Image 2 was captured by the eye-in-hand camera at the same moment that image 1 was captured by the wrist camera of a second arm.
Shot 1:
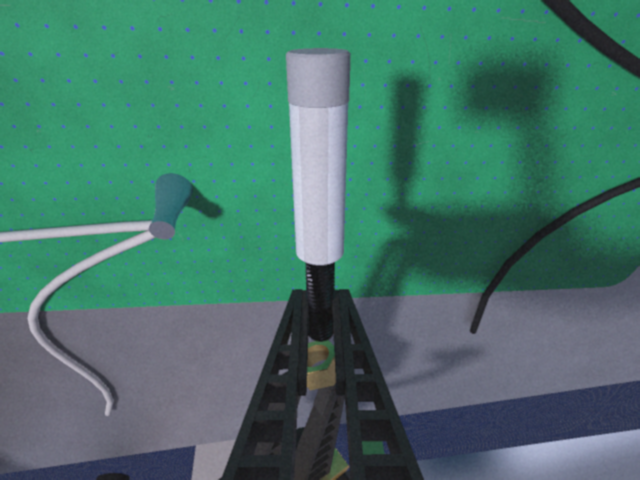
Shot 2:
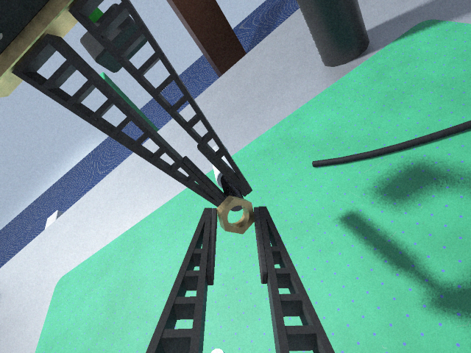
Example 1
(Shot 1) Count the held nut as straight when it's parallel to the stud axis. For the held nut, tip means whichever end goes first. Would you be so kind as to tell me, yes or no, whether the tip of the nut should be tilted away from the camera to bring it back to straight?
No
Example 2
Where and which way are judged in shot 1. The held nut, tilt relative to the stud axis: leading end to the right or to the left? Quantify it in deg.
Left, 17 degrees
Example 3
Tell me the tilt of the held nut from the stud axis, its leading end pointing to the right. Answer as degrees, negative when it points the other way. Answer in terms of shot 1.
-17
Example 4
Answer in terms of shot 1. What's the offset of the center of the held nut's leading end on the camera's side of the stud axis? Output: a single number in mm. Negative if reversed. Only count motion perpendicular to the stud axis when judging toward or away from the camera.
2.3
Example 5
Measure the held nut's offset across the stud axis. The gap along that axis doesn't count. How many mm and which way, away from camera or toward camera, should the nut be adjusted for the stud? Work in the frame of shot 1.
2.3 mm away from the camera.
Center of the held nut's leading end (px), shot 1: [315, 355]
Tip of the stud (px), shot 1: [320, 332]
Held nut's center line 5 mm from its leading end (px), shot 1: [319, 364]
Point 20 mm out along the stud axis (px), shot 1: [321, 369]
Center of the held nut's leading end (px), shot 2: [232, 212]
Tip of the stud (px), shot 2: [236, 204]
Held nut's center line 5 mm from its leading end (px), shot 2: [236, 214]
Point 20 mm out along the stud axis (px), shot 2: [242, 223]
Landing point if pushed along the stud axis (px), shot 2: [230, 203]
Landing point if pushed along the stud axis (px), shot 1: [314, 337]
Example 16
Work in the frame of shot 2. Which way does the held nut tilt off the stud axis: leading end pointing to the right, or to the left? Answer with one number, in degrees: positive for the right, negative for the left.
-14
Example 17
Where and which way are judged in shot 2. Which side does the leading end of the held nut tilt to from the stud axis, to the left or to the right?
Left
